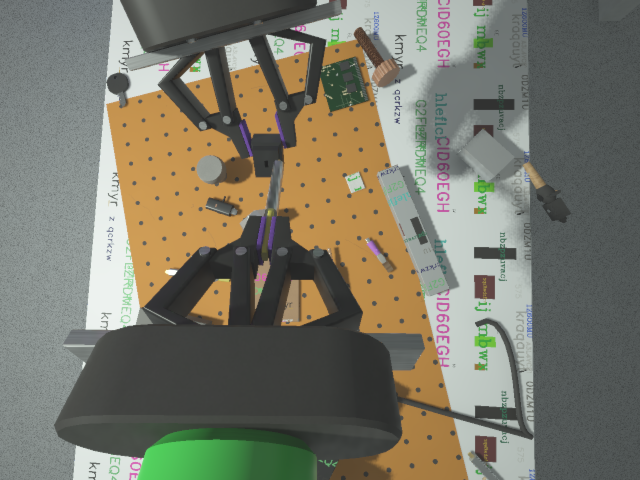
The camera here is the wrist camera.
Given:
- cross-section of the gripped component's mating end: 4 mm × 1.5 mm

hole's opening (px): [266, 164]
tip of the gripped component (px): [279, 161]
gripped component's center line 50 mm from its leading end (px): [270, 216]
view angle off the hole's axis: 28 deg
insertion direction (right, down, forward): [-0.04, -0.65, 0.76]
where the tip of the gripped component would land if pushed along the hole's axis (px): [279, 160]
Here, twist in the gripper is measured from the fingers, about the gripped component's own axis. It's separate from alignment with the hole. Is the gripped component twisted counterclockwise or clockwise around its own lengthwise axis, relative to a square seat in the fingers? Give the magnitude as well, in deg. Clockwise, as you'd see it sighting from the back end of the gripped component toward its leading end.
Unclear from this view: somewhere between 10 deg clockwise and 30 deg counterclockwise. I'd look again from closer, or from another side.
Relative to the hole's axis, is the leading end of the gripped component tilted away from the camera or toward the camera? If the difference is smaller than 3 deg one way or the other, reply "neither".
toward
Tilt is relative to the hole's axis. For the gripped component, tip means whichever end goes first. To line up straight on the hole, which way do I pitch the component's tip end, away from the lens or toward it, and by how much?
Away from the lens, 6°
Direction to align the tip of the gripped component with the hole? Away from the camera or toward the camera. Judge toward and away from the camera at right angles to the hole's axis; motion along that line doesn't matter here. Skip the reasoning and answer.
away
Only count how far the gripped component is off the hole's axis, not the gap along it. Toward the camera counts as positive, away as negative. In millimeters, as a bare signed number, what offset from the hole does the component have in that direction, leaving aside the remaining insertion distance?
4.3
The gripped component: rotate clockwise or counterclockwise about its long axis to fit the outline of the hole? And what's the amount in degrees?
Hard to tell from this view: somewhere between 17 deg clockwise and 23 deg counterclockwise. A closer look or another angle would help.
